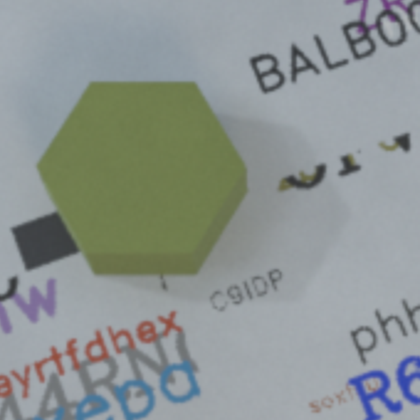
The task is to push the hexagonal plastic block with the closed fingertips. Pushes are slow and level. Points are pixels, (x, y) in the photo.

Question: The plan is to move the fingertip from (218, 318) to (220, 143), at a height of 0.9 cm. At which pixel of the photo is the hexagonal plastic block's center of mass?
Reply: (144, 179)

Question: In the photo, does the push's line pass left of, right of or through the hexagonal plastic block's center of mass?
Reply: Right of it

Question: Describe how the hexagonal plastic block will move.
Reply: It slides, and turns counterclockwise by about 25° (seen from above).
